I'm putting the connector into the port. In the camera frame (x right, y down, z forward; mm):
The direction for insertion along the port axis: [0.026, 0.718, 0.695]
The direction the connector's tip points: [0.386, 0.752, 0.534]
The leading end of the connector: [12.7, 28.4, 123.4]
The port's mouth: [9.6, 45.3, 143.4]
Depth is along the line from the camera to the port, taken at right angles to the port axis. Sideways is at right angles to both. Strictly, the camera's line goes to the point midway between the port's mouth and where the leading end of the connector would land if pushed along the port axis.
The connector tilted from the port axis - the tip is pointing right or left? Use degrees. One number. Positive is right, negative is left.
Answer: 22

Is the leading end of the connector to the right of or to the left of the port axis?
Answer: Right

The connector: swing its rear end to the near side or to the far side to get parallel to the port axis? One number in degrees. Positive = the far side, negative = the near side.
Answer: -6
